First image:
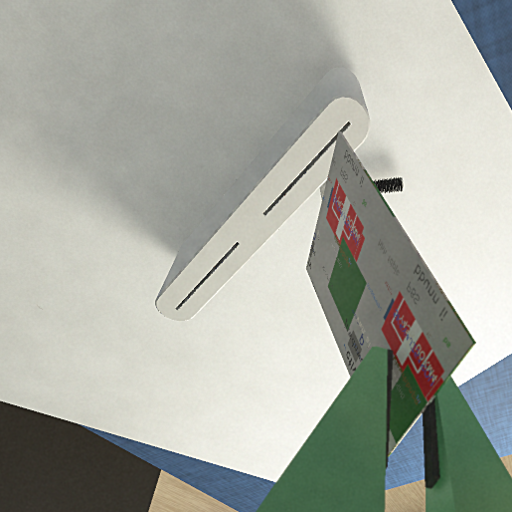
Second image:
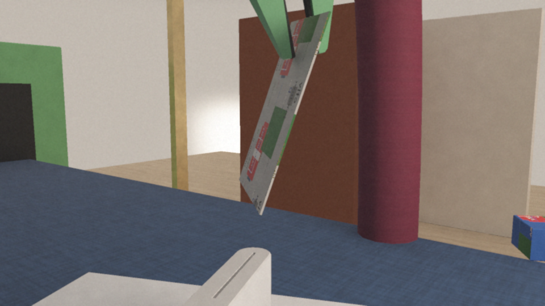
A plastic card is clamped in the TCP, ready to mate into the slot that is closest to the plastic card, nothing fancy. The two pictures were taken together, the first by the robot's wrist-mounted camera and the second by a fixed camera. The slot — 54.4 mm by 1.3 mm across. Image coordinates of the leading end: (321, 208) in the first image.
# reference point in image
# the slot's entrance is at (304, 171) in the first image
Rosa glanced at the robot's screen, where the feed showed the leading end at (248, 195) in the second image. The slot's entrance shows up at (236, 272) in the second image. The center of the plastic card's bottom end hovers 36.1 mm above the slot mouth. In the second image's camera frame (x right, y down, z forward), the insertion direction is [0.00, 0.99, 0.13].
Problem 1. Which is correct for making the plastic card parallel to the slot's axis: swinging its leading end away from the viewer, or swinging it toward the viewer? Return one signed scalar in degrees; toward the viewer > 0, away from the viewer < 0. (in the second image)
2
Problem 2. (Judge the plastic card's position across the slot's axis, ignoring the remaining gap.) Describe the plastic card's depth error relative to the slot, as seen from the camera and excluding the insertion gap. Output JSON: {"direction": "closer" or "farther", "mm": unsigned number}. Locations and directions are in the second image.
{"direction": "farther", "mm": 3.9}
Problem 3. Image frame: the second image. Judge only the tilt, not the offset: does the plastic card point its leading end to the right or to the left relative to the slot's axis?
Left
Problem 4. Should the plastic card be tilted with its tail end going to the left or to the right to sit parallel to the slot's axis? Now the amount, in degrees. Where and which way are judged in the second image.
Left, 18°
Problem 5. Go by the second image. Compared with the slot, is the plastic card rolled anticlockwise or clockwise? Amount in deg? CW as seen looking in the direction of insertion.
Anticlockwise, 30°
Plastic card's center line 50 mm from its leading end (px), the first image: (370, 309)
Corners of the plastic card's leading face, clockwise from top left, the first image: (337, 135), (340, 136), (308, 265), (306, 265)
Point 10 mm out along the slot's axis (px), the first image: (303, 181)
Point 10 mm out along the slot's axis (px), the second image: (236, 251)
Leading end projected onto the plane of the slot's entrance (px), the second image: (249, 268)
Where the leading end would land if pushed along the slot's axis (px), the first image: (320, 170)
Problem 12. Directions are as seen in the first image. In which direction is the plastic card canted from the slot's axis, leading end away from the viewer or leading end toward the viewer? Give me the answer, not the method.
Toward
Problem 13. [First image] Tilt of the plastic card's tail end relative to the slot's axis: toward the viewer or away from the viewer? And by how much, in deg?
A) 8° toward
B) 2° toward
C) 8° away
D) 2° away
C
